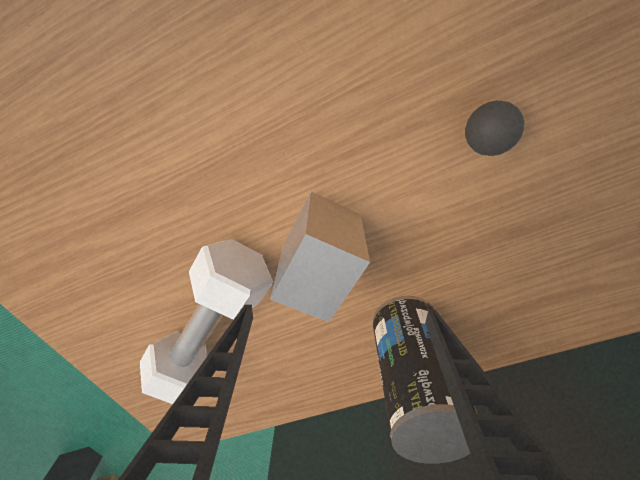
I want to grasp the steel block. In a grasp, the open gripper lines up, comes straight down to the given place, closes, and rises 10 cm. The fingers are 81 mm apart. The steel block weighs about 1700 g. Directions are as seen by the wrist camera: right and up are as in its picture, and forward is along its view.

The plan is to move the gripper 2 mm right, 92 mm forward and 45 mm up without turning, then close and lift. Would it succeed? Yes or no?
No

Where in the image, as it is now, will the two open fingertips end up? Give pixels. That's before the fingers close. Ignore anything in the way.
(280, 223) and (390, 226)

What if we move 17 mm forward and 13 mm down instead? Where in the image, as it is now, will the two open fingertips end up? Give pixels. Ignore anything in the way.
(259, 330) and (416, 334)

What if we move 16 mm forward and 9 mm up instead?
(258, 287) and (416, 292)

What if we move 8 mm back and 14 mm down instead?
(249, 346) and (432, 351)

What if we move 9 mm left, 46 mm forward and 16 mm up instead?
(252, 268) and (386, 271)
